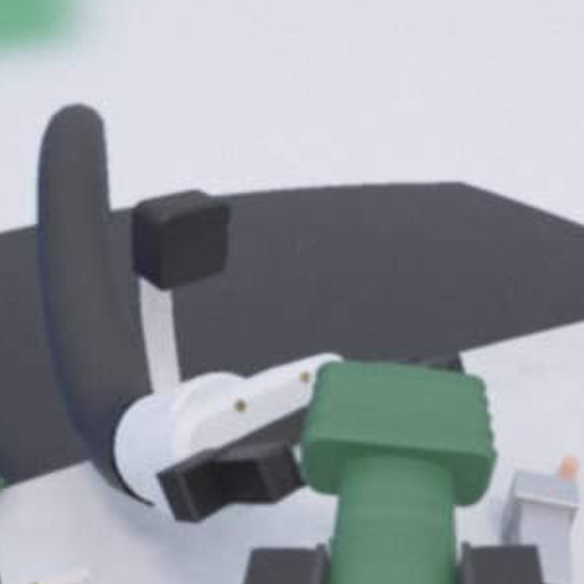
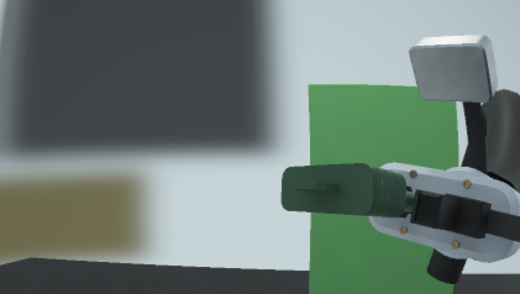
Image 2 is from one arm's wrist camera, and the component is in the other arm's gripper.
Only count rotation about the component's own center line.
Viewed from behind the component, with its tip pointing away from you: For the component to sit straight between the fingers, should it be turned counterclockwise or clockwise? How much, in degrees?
8.5° counterclockwise
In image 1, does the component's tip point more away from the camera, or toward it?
Away
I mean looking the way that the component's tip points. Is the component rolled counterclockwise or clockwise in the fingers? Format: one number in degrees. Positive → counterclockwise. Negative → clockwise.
-8.5
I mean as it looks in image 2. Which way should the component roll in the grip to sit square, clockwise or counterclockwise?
Clockwise
